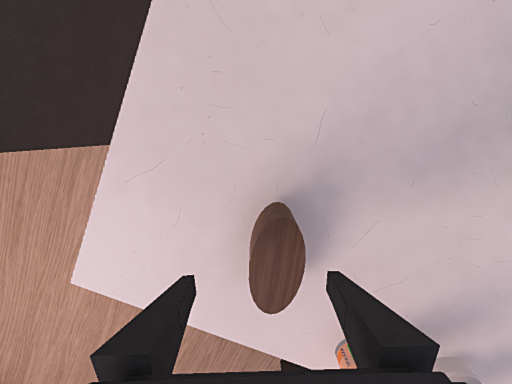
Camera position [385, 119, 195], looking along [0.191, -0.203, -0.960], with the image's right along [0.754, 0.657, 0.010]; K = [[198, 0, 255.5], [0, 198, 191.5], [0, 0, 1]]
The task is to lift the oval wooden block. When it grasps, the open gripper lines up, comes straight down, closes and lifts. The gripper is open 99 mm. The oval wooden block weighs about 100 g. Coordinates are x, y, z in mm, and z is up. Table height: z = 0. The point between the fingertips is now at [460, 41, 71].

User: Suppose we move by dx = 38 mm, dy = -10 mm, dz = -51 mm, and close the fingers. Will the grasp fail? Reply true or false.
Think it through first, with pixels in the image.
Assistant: Open fingertips: [233, 274] and [327, 271]
Their height above the table: 20 mm
Way in: clear.
The fingers overlap it by 21 mm from their tips.
Width at the pads: 49 mm
Once gripped, the pads press on it about 10° from head-on.
Weight: about 100 g
Center of mass: [274, 256], 20 mm horizontally from the middle of where it's gripped
The pads can hold that.
Answer: false

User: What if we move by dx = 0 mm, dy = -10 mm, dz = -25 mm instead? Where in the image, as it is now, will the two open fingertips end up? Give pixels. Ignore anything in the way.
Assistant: [196, 270] and [308, 267]

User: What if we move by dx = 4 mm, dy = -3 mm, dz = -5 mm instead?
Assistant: [198, 284] and [324, 281]

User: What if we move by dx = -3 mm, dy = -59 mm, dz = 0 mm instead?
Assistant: [149, 327] and [271, 324]

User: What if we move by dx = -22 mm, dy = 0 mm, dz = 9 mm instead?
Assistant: [165, 276] and [309, 272]

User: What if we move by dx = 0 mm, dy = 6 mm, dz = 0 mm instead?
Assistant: [200, 278] and [332, 274]

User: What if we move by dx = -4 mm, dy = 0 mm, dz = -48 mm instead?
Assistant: [206, 246] and [306, 243]

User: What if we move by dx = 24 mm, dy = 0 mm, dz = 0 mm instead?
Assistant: [220, 300] and [347, 296]
